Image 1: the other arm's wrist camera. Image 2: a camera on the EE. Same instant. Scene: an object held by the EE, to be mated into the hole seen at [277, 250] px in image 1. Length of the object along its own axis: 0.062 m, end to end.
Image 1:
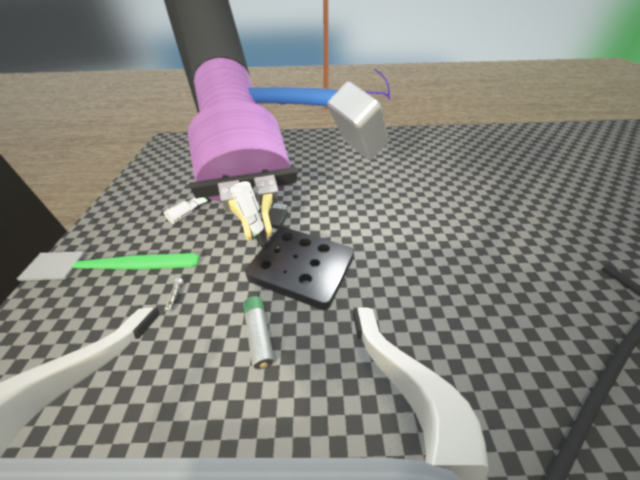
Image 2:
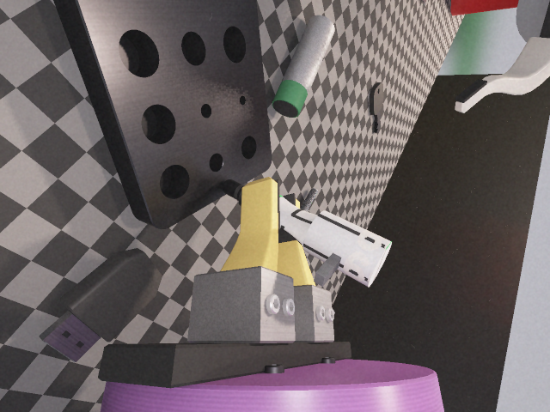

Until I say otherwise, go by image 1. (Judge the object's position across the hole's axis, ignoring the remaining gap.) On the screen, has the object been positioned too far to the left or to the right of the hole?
It has been positioned too far to the left.
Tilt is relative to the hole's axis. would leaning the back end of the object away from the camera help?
no
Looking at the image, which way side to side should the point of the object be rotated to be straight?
Left
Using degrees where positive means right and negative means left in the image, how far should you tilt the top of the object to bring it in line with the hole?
8°
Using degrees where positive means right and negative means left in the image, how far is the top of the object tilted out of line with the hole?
-8°
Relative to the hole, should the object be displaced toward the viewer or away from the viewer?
Toward the viewer
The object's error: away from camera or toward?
Away from the camera.
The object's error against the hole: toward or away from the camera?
Away
